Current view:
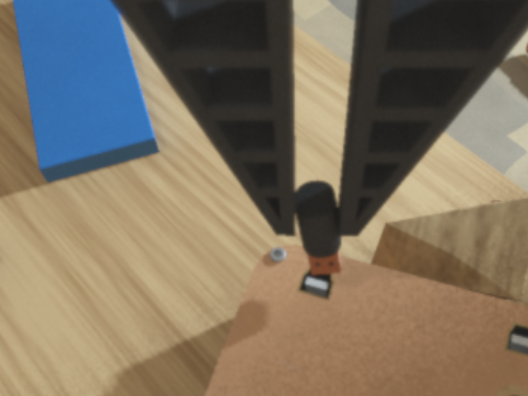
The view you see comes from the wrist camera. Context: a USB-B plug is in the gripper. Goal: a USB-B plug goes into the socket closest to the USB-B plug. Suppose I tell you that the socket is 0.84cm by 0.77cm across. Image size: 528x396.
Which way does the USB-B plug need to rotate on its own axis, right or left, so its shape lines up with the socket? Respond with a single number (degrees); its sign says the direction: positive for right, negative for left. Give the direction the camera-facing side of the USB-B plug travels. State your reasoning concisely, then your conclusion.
Across its bottom, its midline runs from [311, 263] to [340, 262]
Matched to the socket, that would run from [312, 259] to [340, 265]
So it's rolled about 16° right
=> -16
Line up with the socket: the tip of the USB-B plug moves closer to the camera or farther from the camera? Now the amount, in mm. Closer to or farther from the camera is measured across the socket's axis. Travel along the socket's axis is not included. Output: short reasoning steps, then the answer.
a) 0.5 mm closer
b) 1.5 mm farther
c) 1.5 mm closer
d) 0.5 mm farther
Bottom at [326, 262], socket at [317, 282]
Gap along the axis ≈ 9.8 mm
Pushed straight in, it lands at [324, 278]
Its miss has a component of 4.7 px farther from the camera
Scale that way ≈ 3.13 px/mm
Offset = 4.7 / 3.13 = 1.5 mm
=> c
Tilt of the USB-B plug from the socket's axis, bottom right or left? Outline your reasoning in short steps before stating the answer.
Bottom at [326, 262]
20 mm back along its center line: [319, 222]
If it were straight, that would be at [329, 225]
The difference has a component of 11.0 px left
At about 4.09 px/mm, that's 11.0 / 4.09 = 2.7 mm
Its rear end leans asin(2.7 / 20) = 8° that way, so its bottom points right
=> right
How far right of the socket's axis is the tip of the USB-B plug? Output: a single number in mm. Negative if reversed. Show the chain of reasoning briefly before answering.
Bottom at [326, 262], socket at [317, 282]
Gap along the axis ≈ 9.8 mm
Pushed straight in, it lands at [324, 278]
Its miss has a component of 7.4 px right
Scale that way ≈ 3.47 px/mm
Offset = 7.4 / 3.47 = 2.1 mm
=> 2.1
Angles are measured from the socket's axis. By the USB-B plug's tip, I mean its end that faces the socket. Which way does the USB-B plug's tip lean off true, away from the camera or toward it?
Toward
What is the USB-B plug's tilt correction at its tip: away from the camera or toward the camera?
The tip needs 2° away from the camera.
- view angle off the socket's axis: 25 deg
